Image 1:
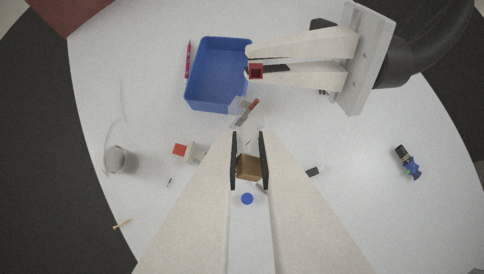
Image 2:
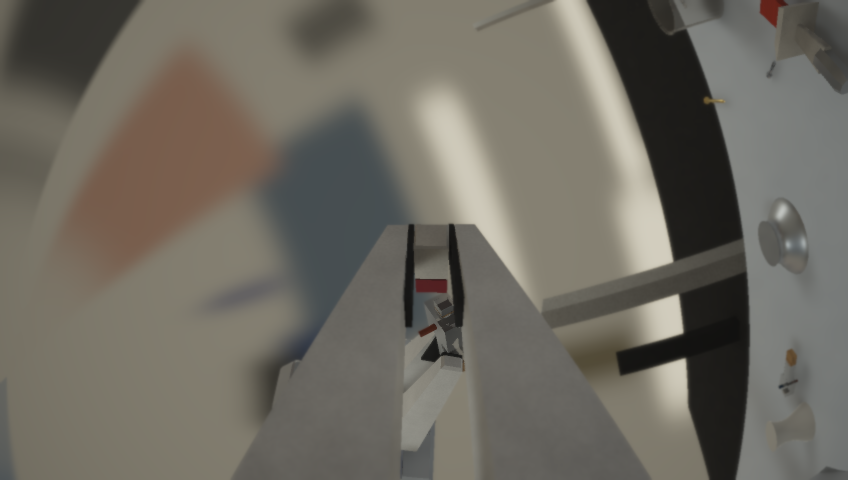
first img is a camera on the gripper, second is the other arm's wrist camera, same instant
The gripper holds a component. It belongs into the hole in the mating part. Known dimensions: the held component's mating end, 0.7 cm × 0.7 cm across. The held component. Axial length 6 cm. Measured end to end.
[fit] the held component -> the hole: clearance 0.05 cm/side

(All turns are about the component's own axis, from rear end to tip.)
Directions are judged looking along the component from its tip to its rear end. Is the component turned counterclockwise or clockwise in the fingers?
counterclockwise
